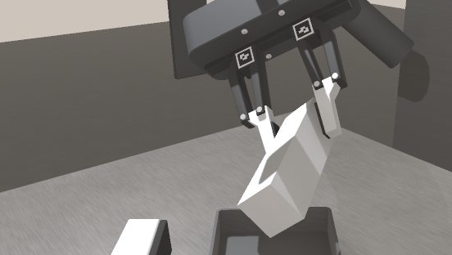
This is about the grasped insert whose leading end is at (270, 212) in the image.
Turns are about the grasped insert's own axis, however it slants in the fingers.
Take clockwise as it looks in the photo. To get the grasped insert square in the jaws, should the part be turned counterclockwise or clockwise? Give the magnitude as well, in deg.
Clockwise, 15°

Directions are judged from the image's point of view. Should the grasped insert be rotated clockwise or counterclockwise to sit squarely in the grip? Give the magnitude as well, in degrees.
Clockwise, 15°
